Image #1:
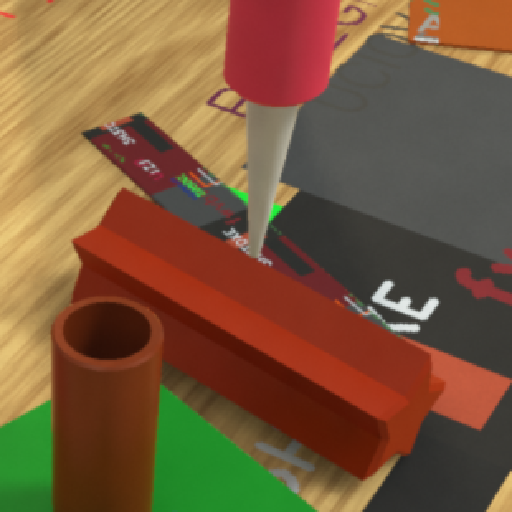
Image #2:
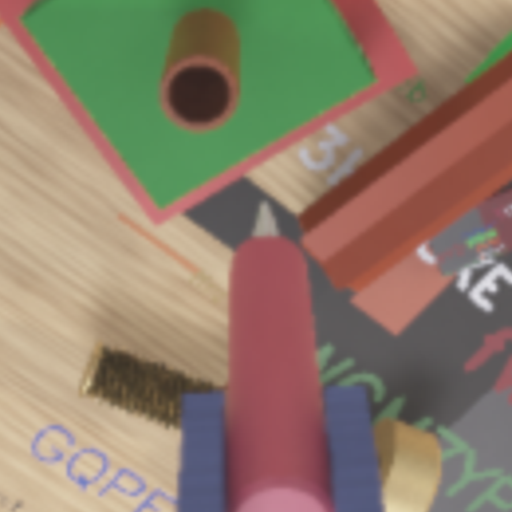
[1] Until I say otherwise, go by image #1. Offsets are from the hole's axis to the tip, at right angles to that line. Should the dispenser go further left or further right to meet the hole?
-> left

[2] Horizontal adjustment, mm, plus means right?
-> -18.7 mm

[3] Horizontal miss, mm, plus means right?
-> 18.7 mm

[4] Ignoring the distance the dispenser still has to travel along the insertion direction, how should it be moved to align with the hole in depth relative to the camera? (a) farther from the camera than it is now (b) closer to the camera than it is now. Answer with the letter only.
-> b

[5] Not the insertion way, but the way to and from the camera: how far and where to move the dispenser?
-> 16.3 mm closer to the camera
